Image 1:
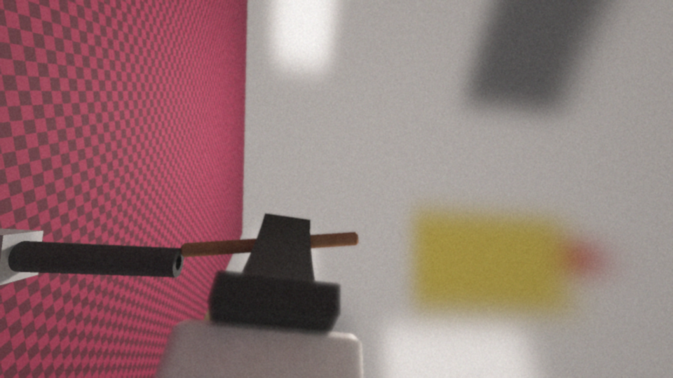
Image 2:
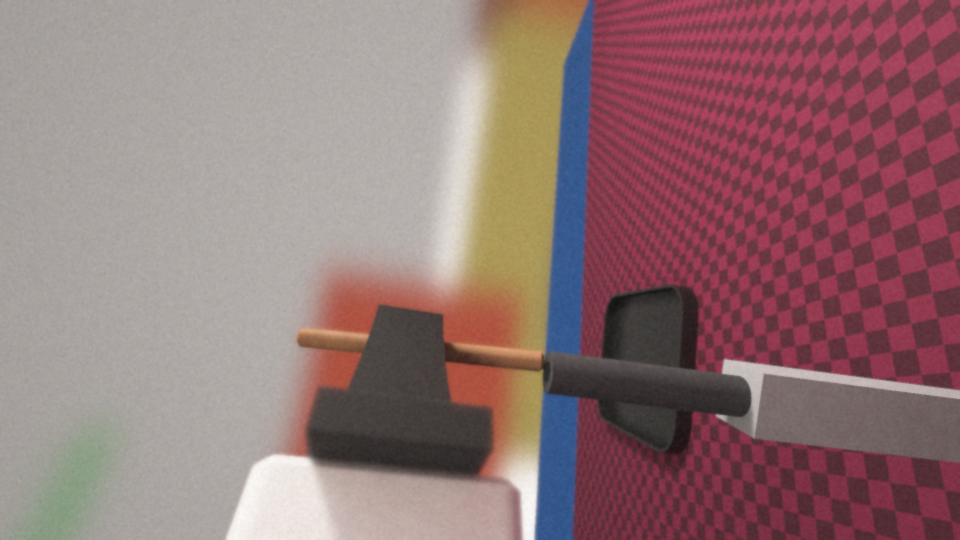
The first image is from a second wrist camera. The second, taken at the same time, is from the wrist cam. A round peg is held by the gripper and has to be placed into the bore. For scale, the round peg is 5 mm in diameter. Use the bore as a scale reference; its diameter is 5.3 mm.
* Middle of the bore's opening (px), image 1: (178, 262)
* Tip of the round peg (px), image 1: (182, 250)
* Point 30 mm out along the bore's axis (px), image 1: (267, 266)
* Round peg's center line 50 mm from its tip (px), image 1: (324, 240)
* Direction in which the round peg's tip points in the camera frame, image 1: [-1.00, 0.05, -0.08]
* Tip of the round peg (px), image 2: (543, 362)
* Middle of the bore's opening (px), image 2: (547, 372)
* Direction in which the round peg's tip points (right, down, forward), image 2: [0.99, 0.09, -0.04]
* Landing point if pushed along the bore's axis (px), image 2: (544, 362)
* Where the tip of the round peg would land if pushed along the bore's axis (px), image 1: (181, 250)
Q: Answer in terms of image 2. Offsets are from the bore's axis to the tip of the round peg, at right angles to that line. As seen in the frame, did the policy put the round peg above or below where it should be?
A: Above
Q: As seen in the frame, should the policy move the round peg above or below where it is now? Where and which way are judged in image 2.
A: Below
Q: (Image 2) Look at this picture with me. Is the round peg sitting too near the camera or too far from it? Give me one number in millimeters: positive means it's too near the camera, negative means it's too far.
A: -3.6 mm
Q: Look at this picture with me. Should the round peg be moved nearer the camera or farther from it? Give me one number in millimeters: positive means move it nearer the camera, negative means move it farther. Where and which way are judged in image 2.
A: +3.6 mm
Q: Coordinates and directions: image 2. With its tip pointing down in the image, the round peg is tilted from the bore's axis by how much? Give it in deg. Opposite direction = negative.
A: -1
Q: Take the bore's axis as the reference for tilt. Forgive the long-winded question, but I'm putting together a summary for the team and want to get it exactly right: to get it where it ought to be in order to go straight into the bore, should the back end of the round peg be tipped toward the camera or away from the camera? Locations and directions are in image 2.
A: Toward
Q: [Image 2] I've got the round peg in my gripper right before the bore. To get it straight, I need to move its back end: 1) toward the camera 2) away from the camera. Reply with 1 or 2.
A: 1
